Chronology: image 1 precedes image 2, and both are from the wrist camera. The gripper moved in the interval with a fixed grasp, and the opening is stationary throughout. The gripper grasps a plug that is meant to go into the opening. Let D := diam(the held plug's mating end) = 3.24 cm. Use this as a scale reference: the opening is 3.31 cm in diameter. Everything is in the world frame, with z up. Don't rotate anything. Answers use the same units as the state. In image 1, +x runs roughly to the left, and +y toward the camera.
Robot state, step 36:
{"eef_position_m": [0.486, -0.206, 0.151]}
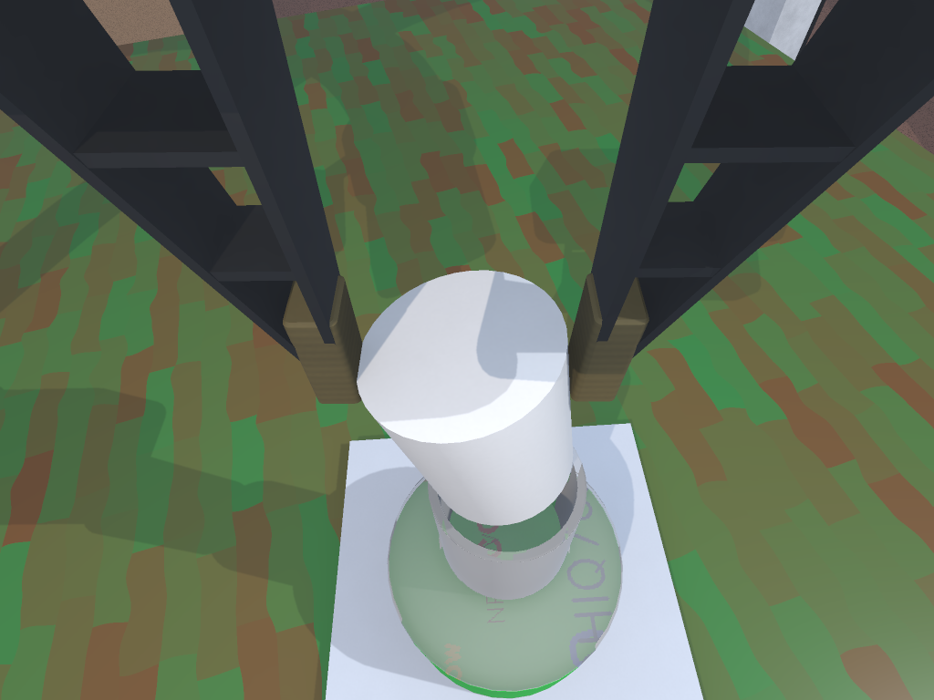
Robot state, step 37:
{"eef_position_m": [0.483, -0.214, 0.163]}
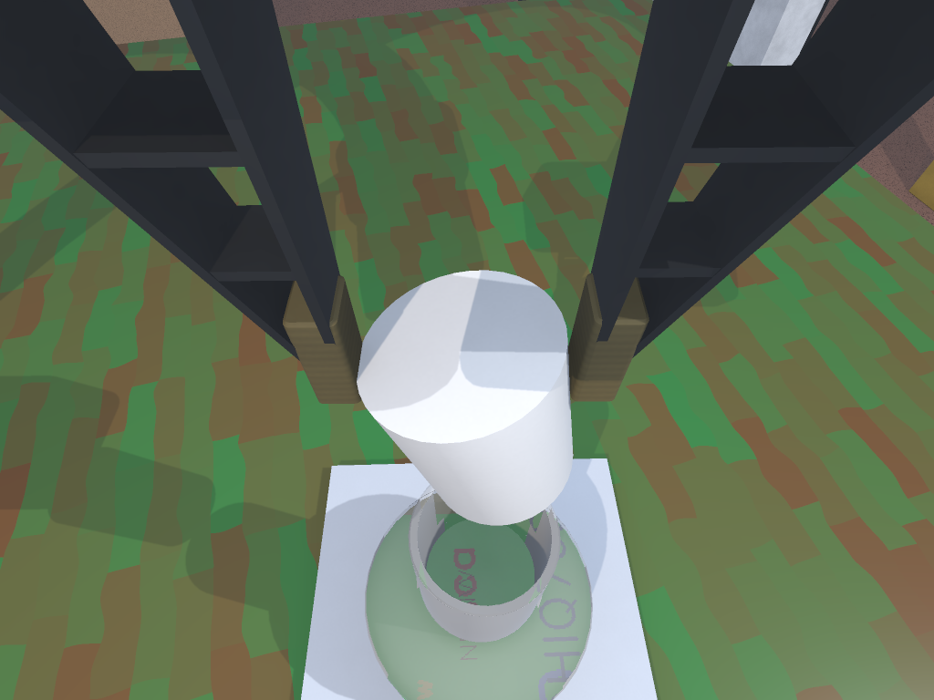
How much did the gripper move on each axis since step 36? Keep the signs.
[-0.003, -0.008, 0.012]
